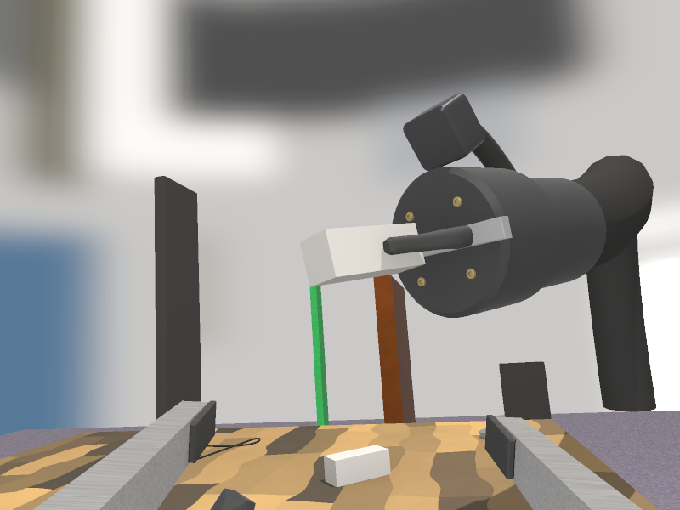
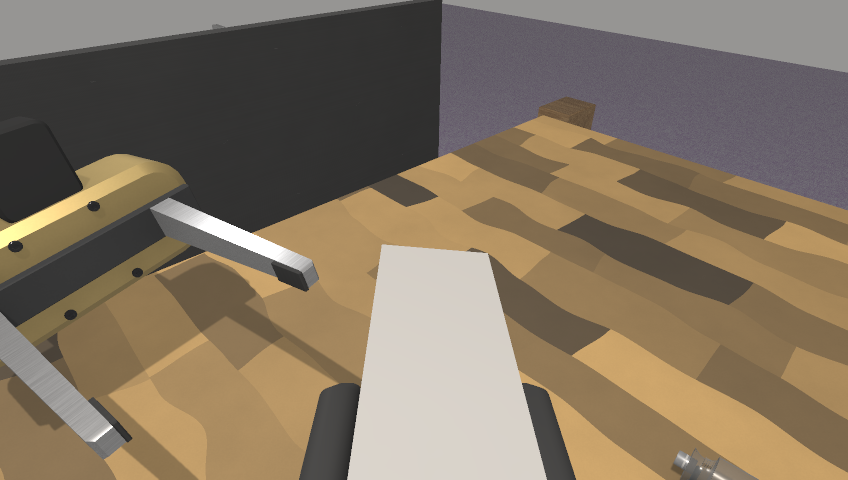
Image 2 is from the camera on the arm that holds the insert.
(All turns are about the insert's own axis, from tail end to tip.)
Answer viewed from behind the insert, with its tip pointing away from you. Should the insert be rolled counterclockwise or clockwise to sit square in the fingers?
counterclockwise

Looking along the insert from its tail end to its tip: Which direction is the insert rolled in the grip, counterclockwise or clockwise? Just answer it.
clockwise

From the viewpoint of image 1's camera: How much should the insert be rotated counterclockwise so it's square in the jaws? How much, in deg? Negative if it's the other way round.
-5
